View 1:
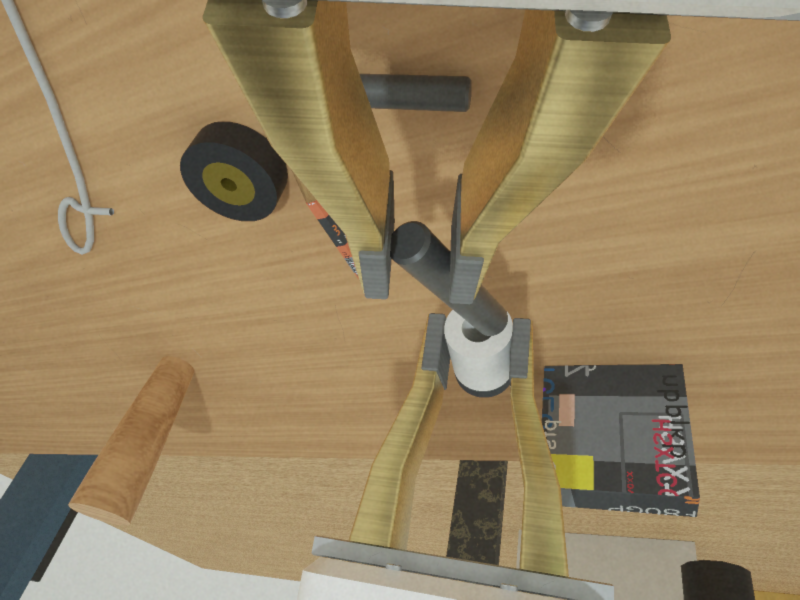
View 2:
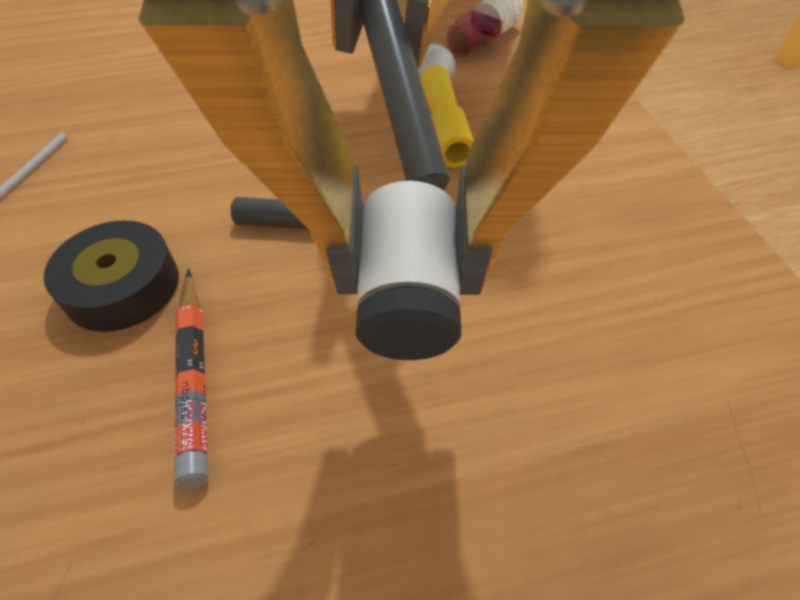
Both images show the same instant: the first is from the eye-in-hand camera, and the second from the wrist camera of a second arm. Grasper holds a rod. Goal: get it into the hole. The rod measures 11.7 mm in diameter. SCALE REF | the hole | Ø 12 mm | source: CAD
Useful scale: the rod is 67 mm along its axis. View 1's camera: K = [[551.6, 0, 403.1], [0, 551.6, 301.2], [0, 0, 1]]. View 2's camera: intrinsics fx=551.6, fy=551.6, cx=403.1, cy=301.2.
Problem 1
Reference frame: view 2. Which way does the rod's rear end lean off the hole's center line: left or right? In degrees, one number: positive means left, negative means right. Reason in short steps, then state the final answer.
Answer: Tip at (430, 188)
50 mm back along its center line: (388, 40)
If it were straight, that would be at (427, 67)
The difference has a component of 38.4 px left
At about 3.27 px/mm, that's 38.4 / 3.27 = 11.7 mm
Its rear end leans asin(11.7 / 50) = 14° that way, so its tip points right
Final answer: 14
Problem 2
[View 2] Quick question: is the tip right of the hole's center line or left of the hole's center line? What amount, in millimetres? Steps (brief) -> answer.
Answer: Tip at (430, 188), hole at (409, 213)
Gap along the axis ≈ 7.8 mm
Pushed straight in, it lands at (430, 210)
Its miss has a component of 21.4 px right
Scale that way ≈ 3.79 px/mm
Offset = 21.4 / 3.79 = 5.6 mm
Final answer: 5.6 mm right
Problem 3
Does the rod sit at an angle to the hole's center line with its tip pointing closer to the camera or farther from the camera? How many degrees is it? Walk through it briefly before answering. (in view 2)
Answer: Tip at (430, 188)
50 mm back along its center line: (388, 40)
If it were straight, that would be at (427, 67)
The difference has a component of 33.6 px closer to the camera
At about 2.91 px/mm, that's 33.6 / 2.91 = 11.5 mm
Its rear end leans asin(11.5 / 50) = 13° that way, so its tip points farther from the camera
Final answer: 13 deg farther
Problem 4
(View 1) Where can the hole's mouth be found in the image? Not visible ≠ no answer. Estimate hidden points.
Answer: (478, 327)
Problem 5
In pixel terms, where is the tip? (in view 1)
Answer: (492, 320)
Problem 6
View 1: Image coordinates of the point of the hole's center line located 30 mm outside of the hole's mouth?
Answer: (471, 281)
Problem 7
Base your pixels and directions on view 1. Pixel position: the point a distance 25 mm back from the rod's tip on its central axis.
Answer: (467, 297)
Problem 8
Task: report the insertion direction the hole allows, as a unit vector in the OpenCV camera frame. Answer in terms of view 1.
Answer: [0.18, 0.53, 0.83]
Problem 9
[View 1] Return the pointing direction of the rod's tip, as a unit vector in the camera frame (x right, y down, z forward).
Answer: [0.44, 0.32, 0.84]
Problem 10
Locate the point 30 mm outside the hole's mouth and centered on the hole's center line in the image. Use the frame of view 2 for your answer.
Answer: (409, 132)
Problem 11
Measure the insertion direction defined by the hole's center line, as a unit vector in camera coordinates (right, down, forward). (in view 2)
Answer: [-0.01, 0.86, -0.50]
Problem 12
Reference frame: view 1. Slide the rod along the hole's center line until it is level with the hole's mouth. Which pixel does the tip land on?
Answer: (493, 331)
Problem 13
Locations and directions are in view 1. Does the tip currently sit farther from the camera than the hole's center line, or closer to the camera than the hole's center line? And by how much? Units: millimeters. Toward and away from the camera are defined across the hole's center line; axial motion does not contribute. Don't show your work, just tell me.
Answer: 2.2 mm closer
